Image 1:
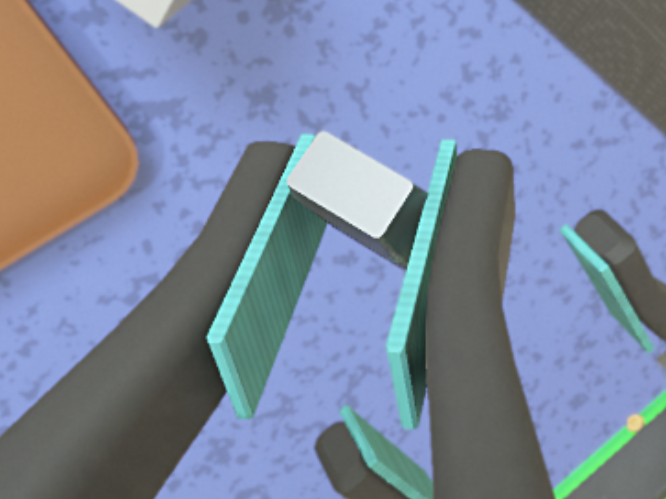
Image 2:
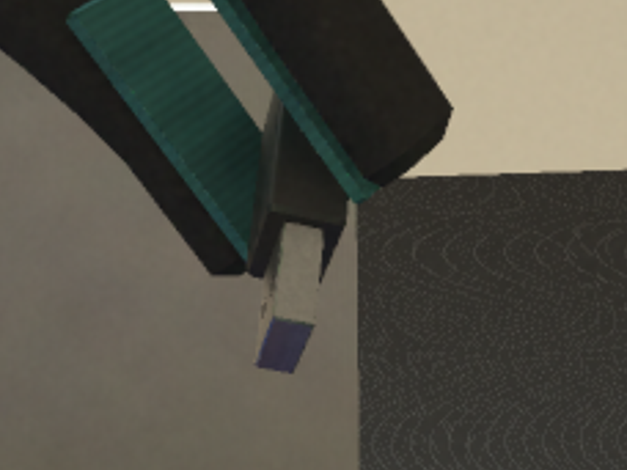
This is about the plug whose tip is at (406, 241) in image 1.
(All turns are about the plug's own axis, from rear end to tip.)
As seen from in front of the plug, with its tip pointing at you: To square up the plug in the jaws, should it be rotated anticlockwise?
No

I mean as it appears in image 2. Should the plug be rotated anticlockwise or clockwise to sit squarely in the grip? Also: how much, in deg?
28° clockwise

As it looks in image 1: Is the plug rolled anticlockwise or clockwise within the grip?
Clockwise
